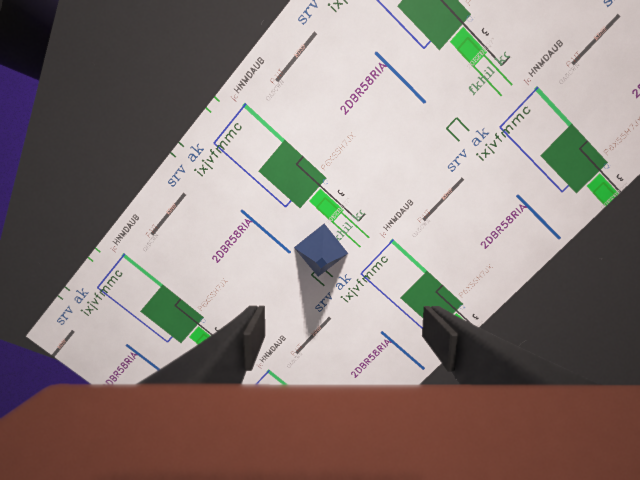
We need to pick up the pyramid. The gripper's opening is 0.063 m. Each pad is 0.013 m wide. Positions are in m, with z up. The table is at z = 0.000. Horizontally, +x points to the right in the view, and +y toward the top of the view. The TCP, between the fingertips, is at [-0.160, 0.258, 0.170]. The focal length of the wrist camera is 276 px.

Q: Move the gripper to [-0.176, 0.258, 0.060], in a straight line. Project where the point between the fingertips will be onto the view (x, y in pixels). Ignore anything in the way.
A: [312, 259]

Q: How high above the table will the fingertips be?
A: 0.060 m

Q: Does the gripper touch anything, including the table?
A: No

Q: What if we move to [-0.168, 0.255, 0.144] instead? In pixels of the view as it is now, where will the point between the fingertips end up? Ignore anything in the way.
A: [323, 303]

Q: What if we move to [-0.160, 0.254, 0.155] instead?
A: [340, 316]

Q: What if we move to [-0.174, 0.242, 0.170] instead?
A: [310, 360]

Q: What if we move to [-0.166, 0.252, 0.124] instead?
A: [326, 295]
